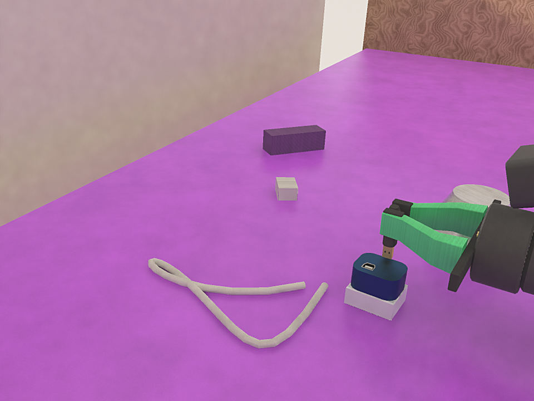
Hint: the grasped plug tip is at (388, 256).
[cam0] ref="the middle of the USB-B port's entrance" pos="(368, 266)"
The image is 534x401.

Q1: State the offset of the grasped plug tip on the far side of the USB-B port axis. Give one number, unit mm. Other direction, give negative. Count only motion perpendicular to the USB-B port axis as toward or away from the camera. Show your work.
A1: Lower end at (388, 256), USB-B port at (368, 266)
Gap along the axis ≈ 2.1 mm
Pushed straight in, it lands at (387, 258)
Its miss has a component of 10.9 px to the far side
Scale that way ≈ 0.61 px/mm
Offset = 10.9 / 0.61 = 17.9 mm
Final answer: 17.9
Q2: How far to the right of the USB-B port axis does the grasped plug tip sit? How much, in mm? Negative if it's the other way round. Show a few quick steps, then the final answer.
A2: Lower end at (388, 256), USB-B port at (368, 266)
Gap along the axis ≈ 2.1 mm
Pushed straight in, it lands at (387, 258)
Its miss has a component of 17.3 px right
Scale that way ≈ 1.24 px/mm
Offset = 17.3 / 1.24 = 14.0 mm
Final answer: 14.0
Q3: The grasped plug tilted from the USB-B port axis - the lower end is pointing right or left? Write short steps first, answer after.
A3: Lower end at (388, 256)
30 mm back along its center line: (392, 224)
If it were straight, that would be at (393, 224)
The difference has a component of 1.1 px left
At about 1.26 px/mm, that's 1.1 / 1.26 = 0.9 mm
Its upper end leans asin(0.9 / 30) = 2° that way, so its lower end points right
Final answer: right
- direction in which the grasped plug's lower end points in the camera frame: [-0.01, 0.90, 0.44]
